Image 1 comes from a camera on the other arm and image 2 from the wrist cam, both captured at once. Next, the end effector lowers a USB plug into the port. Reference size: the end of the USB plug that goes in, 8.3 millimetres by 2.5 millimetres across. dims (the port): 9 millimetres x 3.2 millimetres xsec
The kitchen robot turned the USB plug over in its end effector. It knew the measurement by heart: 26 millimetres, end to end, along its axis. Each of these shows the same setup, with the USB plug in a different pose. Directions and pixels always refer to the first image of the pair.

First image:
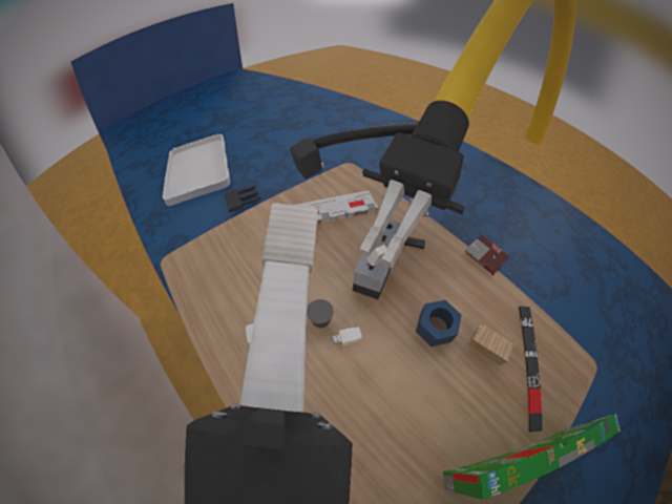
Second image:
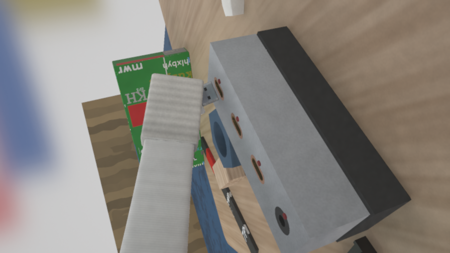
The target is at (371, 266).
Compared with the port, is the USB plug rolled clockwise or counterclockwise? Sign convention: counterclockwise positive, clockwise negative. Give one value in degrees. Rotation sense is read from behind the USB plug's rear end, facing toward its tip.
-32

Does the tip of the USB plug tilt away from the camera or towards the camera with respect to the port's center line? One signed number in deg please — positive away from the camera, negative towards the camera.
+5

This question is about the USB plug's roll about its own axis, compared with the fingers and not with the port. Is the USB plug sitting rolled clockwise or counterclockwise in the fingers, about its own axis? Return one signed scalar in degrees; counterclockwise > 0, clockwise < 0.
-22

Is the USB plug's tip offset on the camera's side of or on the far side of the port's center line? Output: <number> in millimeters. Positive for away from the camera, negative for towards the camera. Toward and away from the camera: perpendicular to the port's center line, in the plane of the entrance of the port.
+1
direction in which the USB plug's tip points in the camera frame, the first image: [-0.25, 0.50, 0.83]
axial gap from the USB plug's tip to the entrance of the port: 2 mm

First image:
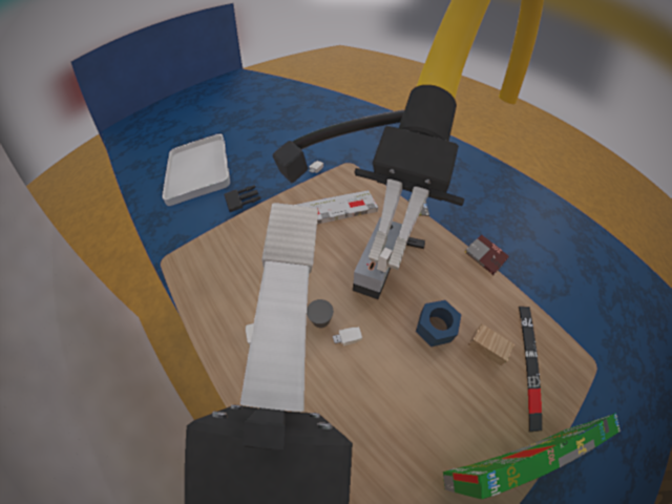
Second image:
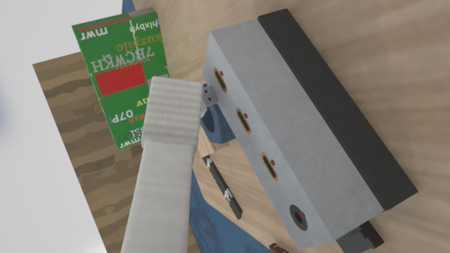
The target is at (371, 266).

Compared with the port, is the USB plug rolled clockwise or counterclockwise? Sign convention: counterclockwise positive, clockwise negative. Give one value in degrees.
-8

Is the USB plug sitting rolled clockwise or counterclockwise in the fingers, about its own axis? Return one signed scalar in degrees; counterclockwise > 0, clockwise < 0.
-8

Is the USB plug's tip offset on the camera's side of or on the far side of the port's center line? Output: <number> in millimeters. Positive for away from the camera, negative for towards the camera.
-3
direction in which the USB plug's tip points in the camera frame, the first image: [0.03, 0.63, 0.78]
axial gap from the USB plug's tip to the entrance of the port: 0 mm

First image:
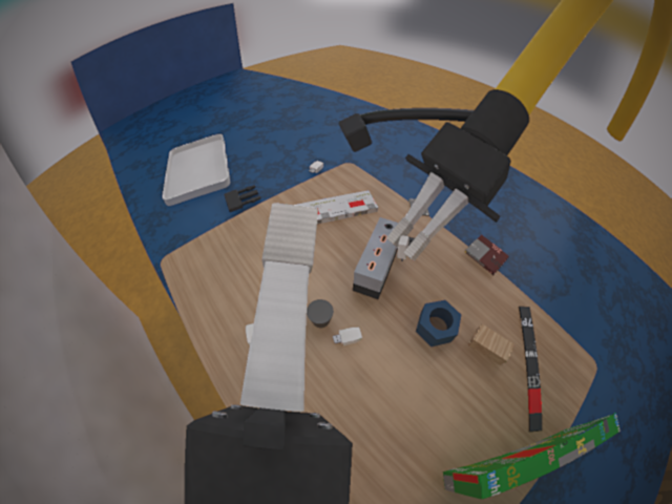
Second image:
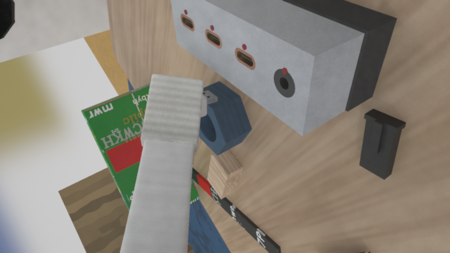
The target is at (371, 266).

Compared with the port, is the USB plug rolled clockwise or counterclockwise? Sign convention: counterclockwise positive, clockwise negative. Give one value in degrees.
+4

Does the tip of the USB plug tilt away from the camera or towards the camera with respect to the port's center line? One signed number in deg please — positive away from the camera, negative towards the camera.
-1

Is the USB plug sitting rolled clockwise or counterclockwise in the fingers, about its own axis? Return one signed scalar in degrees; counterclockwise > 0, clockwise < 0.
+29

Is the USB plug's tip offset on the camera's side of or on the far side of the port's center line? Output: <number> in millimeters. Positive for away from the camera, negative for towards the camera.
+15
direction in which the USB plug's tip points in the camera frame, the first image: [0.13, 0.66, 0.74]
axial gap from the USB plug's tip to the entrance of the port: 2 mm

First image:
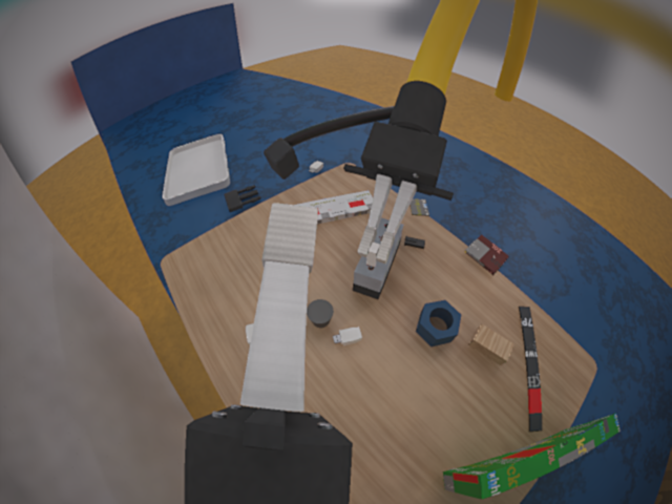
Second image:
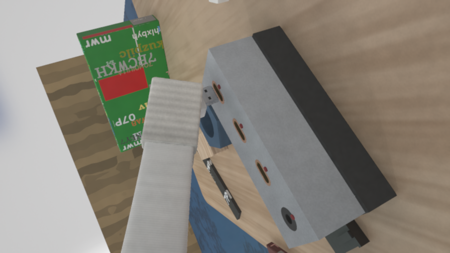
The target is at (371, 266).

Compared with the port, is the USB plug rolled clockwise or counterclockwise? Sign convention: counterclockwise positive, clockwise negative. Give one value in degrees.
0

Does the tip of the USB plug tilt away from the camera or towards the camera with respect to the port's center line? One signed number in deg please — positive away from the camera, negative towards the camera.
0

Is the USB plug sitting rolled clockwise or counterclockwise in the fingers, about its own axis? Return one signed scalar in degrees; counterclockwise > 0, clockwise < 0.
0

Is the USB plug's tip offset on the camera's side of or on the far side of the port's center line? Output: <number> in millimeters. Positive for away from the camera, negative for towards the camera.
0
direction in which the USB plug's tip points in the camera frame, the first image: [0.01, 0.63, 0.78]
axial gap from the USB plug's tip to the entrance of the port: 2 mm
